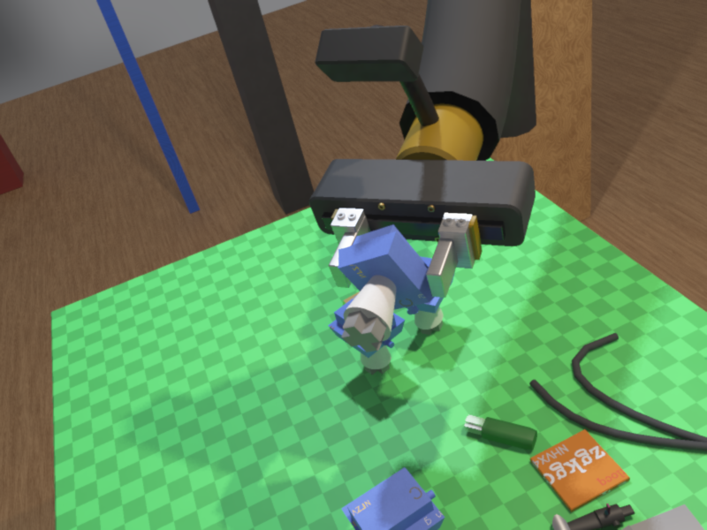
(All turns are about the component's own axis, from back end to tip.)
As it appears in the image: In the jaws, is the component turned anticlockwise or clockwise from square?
Anticlockwise
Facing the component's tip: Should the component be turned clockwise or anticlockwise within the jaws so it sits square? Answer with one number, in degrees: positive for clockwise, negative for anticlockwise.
24
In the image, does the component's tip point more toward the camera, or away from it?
Toward
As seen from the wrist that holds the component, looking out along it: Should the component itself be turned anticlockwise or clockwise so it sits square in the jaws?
Anticlockwise
